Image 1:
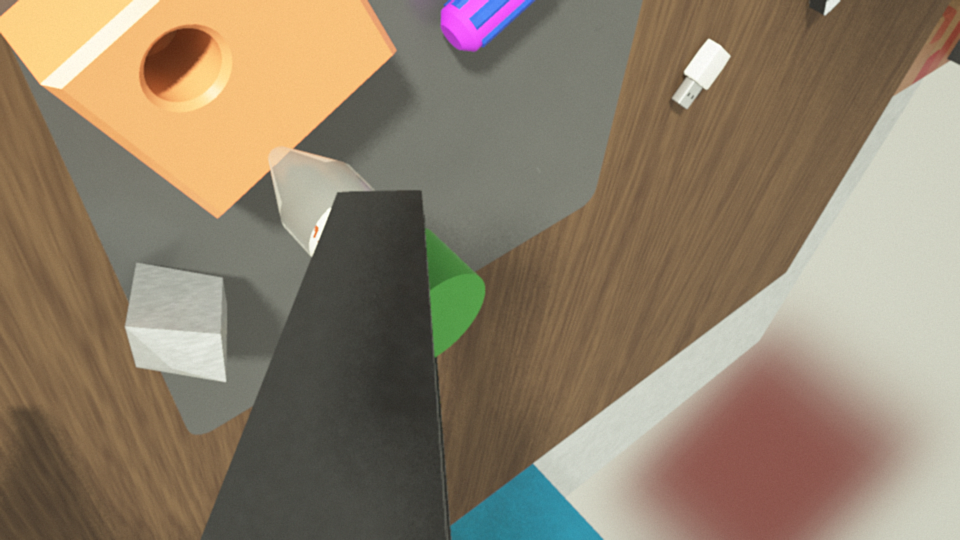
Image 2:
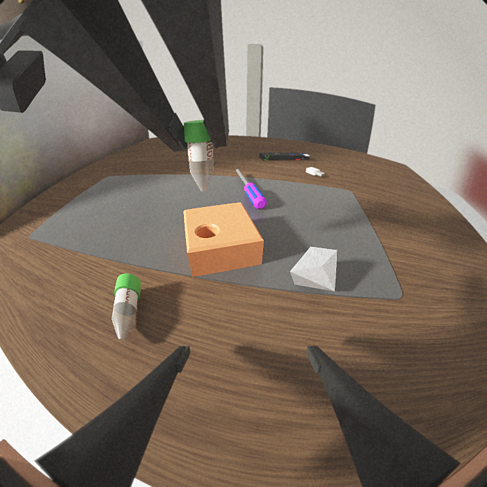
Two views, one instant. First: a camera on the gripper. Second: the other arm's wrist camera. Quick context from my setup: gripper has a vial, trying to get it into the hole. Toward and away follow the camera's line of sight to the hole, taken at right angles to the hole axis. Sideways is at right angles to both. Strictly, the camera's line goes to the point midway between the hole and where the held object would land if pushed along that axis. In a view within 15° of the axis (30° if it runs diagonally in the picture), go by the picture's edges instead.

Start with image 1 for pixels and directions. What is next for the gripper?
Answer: Move the vial 1.1 mm to the left. Then push it straight in.
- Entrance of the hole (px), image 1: [187, 69]
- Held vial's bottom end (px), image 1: [277, 155]
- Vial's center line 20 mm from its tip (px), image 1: [341, 220]
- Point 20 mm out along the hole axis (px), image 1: [238, 122]
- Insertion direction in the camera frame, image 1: [-0.64, -0.61, 0.46]
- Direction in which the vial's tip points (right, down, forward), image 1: [-0.64, -0.61, 0.46]
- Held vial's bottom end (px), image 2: [203, 190]
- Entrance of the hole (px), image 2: [207, 230]
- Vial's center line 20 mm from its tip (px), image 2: [201, 161]
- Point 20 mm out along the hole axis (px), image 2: [204, 206]
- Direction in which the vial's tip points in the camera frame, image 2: [-0.01, 0.78, 0.62]
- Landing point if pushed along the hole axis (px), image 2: [207, 229]
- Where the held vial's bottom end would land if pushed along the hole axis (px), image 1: [192, 67]
